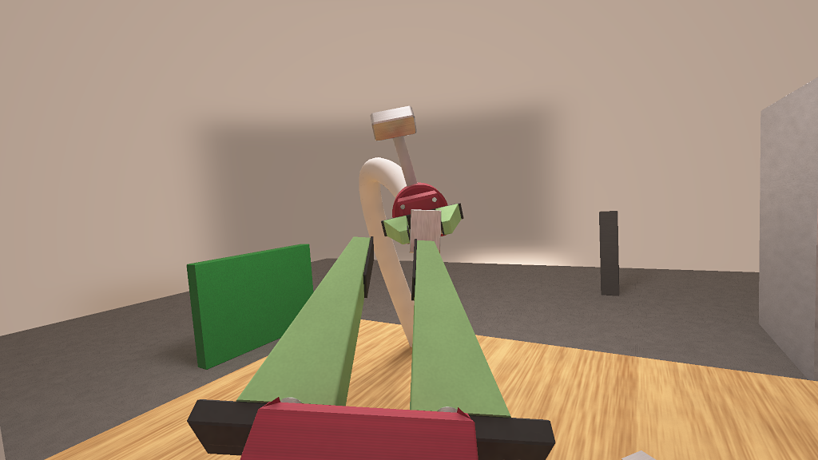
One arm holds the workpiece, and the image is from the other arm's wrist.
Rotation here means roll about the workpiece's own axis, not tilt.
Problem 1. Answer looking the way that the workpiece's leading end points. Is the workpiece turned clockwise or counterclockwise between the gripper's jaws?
Counterclockwise

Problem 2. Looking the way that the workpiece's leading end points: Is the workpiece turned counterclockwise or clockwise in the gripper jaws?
Counterclockwise

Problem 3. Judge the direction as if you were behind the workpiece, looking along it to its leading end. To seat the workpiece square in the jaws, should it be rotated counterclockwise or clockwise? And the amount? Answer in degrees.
Clockwise, 15°

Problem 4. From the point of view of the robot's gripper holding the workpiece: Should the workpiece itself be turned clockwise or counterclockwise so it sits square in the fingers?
Clockwise
